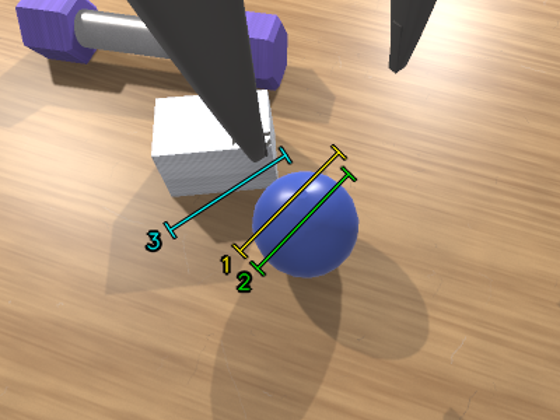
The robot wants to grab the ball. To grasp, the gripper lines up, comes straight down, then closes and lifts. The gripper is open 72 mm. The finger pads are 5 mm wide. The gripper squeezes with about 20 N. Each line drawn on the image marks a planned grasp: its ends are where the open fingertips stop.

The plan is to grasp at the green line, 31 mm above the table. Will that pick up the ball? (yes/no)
yes
